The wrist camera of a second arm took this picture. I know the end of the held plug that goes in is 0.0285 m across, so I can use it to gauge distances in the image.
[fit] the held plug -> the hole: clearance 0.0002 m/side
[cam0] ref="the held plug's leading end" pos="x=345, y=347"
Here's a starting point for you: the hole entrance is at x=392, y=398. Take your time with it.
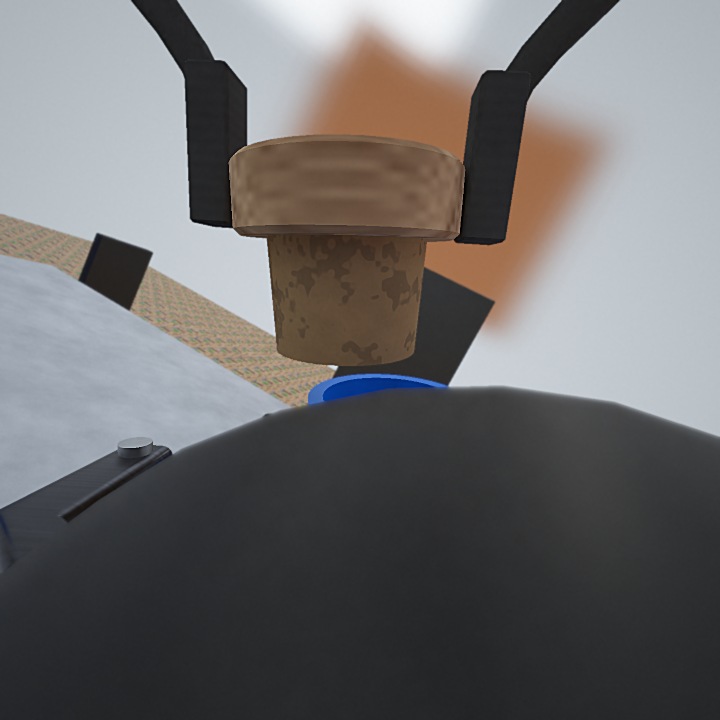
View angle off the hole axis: 70 degrees
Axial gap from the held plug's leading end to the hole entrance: 10.4 mm
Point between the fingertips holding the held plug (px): x=345, y=233
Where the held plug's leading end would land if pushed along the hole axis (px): x=343, y=396
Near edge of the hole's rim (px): x=395, y=427
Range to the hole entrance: 8.2 cm
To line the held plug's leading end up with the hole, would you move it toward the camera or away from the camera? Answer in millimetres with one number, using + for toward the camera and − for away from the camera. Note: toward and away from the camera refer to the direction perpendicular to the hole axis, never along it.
-1.3
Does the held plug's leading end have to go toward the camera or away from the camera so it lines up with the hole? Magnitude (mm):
Away, 1.3 mm
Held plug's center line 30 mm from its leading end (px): x=347, y=182
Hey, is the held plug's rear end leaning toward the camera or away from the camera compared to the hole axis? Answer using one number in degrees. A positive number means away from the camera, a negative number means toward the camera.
-1
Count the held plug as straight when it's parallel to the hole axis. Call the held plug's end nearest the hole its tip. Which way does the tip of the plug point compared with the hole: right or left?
Right
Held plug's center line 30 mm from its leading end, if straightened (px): x=354, y=182
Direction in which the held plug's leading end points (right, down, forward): [-0.02, 0.96, 0.28]
